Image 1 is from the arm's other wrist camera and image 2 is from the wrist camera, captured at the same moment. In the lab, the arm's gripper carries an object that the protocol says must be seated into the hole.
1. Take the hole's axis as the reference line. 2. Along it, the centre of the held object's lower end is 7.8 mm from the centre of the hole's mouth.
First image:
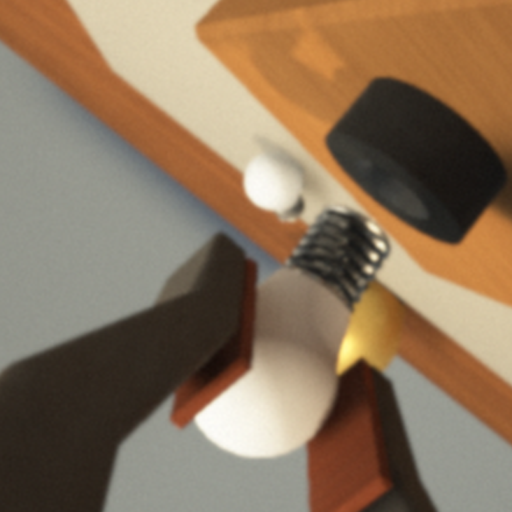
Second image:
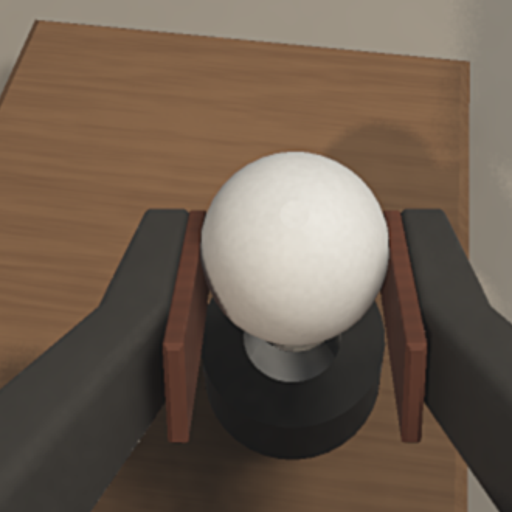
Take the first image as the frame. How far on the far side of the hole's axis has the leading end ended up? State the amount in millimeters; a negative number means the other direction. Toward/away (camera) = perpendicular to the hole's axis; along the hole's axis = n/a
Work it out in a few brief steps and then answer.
The first image: leading end at [357, 229], hole at [391, 189]
The second image: leading end at [294, 306], hole at [292, 334]
Let g be the gap along the axis, d the offset away from the first image's camera, and s the offset to the right in the first image
s ≈ -0.2 mm
In the first image it looks 7.5 mm out along the axis: 0.97 g + 0.25 d = 7.5
In the second image it looks 3.4 mm out along the axis: 0.45 g + 0.83 d - 0.33 s = 3.4
Solving: g = 7.8 mm, d = -0.2 mm
Answer: -0.2
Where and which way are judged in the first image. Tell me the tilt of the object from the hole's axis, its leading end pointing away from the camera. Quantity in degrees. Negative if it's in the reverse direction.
13
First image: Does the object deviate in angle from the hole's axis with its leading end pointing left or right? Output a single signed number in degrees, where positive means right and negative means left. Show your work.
Leading end at [357, 229]
30 mm back along its center line: [239, 408]
If it were straight, that would be at [221, 397]
The difference has a component of 20.3 px right
At about 7.64 px/mm, that's 20.3 / 7.64 = 2.7 mm
Its back end leans asin(2.7 / 30) = 5° that way, so its leading end points left
Answer: -5
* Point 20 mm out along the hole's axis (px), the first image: [305, 296]
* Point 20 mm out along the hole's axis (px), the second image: [292, 256]
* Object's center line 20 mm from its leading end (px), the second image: [294, 260]
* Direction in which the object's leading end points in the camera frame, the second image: [0.00, 0.51, 0.86]
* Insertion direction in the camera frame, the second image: [0.00, 0.70, 0.72]
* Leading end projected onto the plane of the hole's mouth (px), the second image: [294, 335]
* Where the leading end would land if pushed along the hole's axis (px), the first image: [390, 188]
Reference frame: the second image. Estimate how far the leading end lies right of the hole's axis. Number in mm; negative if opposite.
0.3
